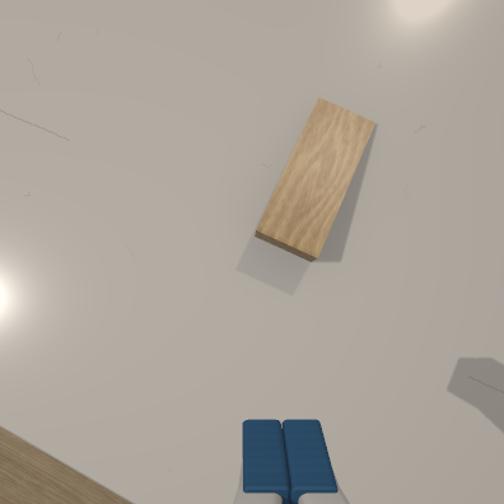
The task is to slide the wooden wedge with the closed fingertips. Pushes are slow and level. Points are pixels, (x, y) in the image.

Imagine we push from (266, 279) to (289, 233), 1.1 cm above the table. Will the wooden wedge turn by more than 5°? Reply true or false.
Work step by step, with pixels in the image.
In the image, it goes mostly up.
The center of mass is at (308, 194).
The push's line passes through the center of mass.
Pushing up, through the center of mass, slides it with almost no turn.
Answer: false
